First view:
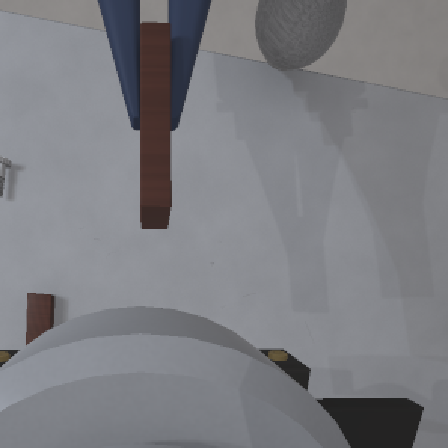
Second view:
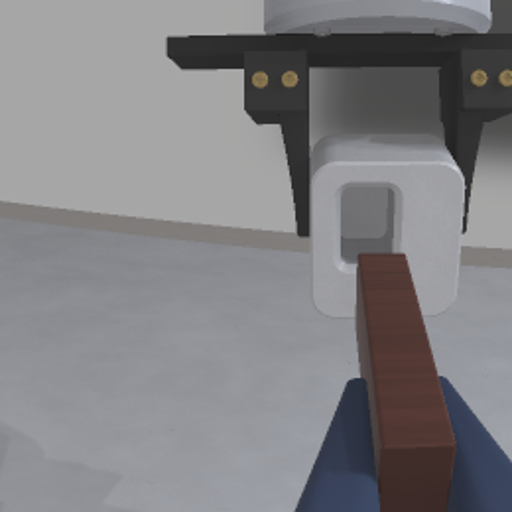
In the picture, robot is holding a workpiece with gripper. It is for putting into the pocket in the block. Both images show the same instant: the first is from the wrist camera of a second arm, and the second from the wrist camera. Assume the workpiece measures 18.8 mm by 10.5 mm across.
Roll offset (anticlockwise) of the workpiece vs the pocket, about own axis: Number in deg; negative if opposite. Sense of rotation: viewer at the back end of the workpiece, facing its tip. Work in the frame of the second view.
0
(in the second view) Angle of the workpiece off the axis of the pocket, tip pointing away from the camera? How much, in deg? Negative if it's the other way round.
0
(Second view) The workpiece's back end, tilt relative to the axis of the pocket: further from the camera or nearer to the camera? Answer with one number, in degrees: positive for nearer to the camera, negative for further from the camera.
0
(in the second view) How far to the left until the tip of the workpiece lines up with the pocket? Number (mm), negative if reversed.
0.3
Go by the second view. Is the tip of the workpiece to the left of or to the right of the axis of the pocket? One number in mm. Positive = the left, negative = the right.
-0.3
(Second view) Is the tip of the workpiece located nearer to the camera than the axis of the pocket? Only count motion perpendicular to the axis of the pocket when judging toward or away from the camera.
yes
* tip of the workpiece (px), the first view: [155, 218]
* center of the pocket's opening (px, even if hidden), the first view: [155, 327]
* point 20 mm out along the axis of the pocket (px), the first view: [155, 272]
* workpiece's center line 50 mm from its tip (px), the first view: [155, 83]
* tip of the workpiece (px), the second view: [380, 291]
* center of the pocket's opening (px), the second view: [367, 229]
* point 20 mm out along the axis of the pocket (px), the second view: [373, 261]
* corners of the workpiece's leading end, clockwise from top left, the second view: [357, 252], [406, 251], [401, 327], [355, 328]
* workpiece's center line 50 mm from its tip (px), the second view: [405, 437]
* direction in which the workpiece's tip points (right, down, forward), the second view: [0.00, -0.27, 0.96]
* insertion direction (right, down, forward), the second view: [0.00, -0.27, 0.96]
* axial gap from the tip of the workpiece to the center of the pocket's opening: 39.2 mm
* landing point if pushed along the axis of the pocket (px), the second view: [367, 222]
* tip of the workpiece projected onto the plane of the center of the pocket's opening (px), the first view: [155, 327]
